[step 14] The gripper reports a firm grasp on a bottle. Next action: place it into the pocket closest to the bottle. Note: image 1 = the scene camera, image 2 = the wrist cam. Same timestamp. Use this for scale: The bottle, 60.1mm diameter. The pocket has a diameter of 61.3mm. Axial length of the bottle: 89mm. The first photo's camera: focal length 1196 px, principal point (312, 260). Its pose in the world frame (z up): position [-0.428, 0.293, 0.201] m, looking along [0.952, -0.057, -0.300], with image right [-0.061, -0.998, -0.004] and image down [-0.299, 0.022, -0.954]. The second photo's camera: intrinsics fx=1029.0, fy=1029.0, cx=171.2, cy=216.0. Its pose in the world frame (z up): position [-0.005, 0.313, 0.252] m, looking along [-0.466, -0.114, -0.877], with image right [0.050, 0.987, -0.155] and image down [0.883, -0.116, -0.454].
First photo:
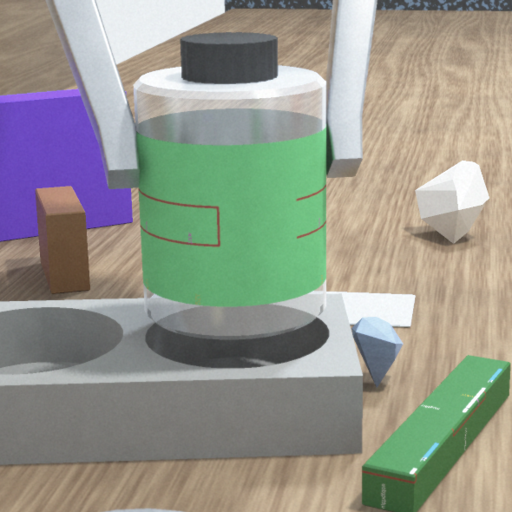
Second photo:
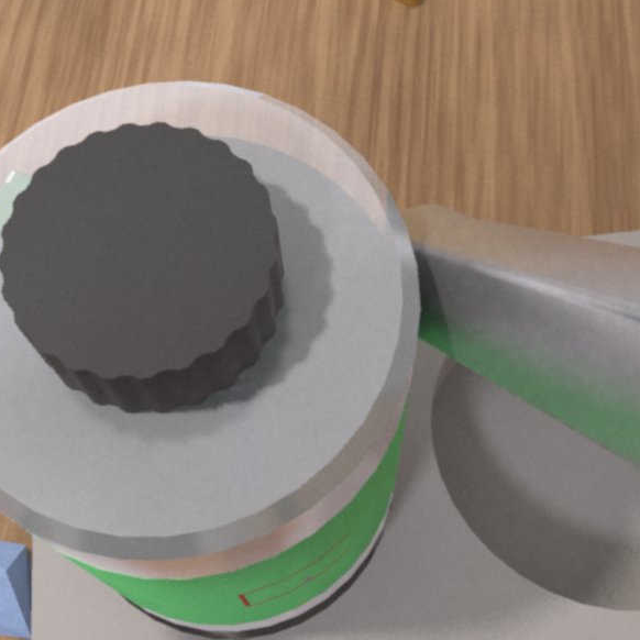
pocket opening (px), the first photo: (237, 333)
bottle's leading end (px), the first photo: (235, 309)
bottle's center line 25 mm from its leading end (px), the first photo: (234, 236)
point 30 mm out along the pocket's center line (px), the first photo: (235, 247)
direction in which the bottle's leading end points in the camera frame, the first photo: [0.01, 0.95, 0.30]
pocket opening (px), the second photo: (228, 464)
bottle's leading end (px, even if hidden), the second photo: (226, 454)
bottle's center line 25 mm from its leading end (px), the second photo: (209, 415)
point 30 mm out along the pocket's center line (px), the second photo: (209, 420)
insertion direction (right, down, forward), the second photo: [0.15, 0.45, 0.88]
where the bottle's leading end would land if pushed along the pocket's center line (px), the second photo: (230, 466)
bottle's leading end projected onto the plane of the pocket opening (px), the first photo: (236, 332)

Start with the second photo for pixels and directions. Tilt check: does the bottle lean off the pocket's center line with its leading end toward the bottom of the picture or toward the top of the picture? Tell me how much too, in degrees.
0°

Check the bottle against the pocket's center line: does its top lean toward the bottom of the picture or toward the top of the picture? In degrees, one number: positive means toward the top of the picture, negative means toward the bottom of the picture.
0

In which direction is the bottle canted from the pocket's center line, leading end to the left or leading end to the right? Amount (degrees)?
0°

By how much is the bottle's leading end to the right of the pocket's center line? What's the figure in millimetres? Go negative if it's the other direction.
0.4

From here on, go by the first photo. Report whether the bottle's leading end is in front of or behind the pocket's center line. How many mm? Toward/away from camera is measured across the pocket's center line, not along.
0.3 mm behind

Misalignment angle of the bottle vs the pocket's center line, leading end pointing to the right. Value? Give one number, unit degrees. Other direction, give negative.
0
